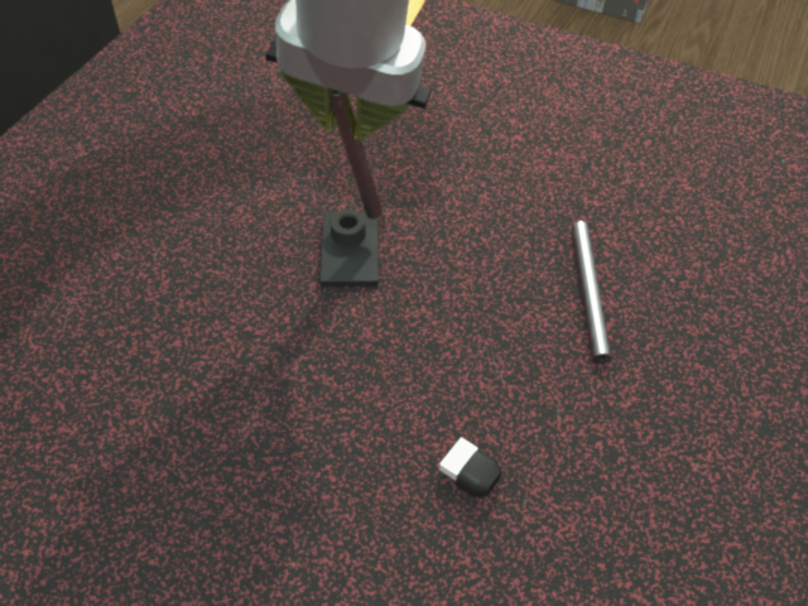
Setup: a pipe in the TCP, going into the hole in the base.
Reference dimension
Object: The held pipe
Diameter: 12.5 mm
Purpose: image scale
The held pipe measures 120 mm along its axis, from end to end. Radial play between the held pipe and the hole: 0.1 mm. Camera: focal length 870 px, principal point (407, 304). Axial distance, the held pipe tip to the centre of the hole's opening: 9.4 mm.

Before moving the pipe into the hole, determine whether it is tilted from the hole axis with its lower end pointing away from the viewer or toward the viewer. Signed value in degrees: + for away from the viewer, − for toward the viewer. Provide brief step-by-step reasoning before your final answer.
If it were straight, the pipe would be seen about 45° from end-on
It's seen about 40° from end-on
Its back end leans 45 - 40 = 5° toward the viewer, so its lower end points away from the viewer
Answer: 5
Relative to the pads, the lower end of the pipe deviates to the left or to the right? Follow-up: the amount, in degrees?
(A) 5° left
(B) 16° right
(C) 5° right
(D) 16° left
B
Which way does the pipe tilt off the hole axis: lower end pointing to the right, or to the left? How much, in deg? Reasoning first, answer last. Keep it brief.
Lower end at (374, 212)
50 mm back along its center line: (360, 165)
If it were straight, that would be at (373, 159)
The difference has a component of 14.0 px to the left
At about 1.49 px/mm, that's 14.0 / 1.49 = 9.4 mm
Its back end leans asin(9.4 / 50) = 11° that way, so its lower end points to the right
Answer: right, 11°
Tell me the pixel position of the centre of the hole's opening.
(347, 221)
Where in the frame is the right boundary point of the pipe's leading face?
(383, 210)
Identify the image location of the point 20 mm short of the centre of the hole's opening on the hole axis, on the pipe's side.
(347, 201)
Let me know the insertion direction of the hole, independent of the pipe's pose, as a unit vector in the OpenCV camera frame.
[-0.02, 0.63, 0.78]
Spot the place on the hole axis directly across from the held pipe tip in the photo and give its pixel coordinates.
(347, 212)
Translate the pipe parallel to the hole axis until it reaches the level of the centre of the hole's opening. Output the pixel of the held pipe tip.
(374, 221)
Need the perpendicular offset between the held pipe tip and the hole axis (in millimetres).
19.2 mm
